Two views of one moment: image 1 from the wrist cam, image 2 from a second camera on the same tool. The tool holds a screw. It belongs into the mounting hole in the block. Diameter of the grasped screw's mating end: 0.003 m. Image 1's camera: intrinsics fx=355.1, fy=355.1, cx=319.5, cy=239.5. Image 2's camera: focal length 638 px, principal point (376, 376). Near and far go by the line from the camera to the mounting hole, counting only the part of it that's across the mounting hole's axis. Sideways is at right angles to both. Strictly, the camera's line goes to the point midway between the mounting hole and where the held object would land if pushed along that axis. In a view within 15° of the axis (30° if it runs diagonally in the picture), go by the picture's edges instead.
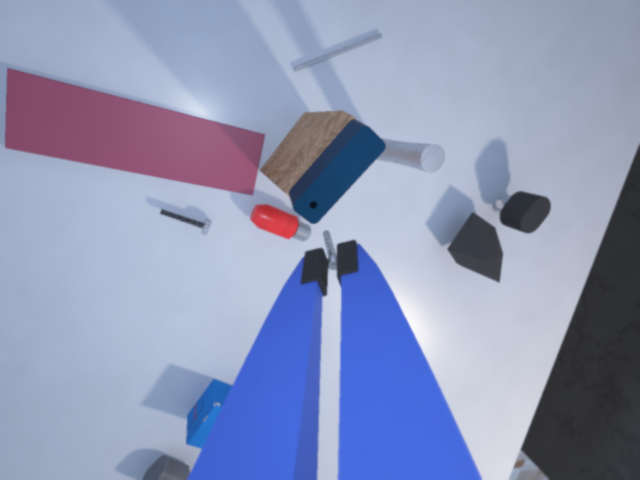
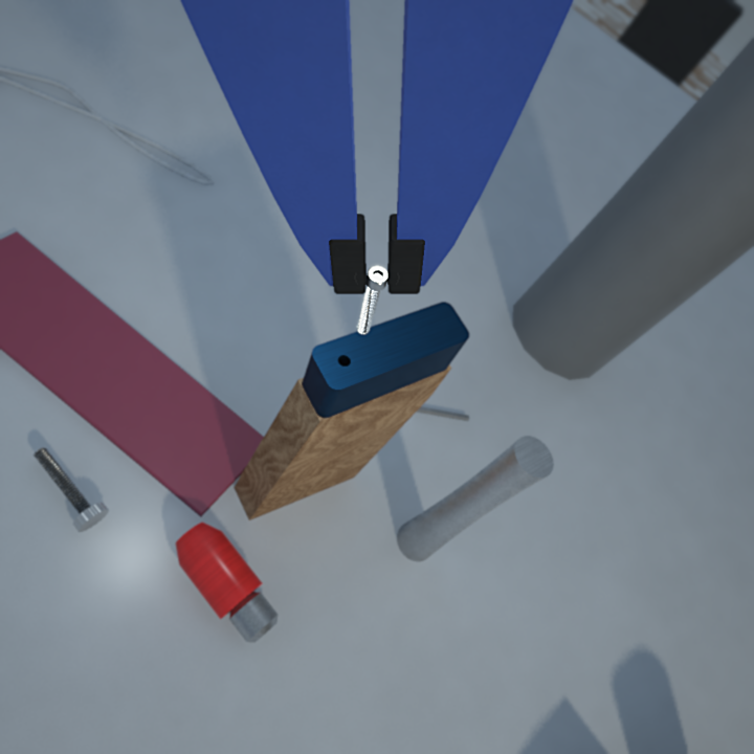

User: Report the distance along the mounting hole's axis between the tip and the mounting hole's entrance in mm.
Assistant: 22.7 mm
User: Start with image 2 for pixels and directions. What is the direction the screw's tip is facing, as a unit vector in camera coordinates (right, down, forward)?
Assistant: [-0.16, 0.44, 0.88]
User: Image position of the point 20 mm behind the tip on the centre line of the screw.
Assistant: (375, 282)
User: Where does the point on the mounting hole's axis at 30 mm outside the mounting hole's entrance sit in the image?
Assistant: (369, 300)
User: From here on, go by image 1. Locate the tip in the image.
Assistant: (326, 233)
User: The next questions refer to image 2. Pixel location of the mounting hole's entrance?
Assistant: (344, 360)
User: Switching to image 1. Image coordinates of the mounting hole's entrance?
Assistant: (313, 205)
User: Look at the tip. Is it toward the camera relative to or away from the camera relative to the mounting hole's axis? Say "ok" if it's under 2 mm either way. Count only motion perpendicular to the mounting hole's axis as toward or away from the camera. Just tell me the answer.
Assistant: away
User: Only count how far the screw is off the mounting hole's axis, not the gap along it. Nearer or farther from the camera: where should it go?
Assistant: nearer
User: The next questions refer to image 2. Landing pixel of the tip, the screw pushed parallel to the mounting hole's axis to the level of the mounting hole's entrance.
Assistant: (344, 372)
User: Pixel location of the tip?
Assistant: (363, 329)
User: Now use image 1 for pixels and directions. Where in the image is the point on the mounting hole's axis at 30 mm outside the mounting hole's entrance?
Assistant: (327, 233)
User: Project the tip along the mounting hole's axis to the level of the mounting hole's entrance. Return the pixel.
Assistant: (316, 211)
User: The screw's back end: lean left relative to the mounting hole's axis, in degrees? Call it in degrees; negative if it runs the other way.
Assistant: 5
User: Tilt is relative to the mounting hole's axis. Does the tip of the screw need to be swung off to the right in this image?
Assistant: No.
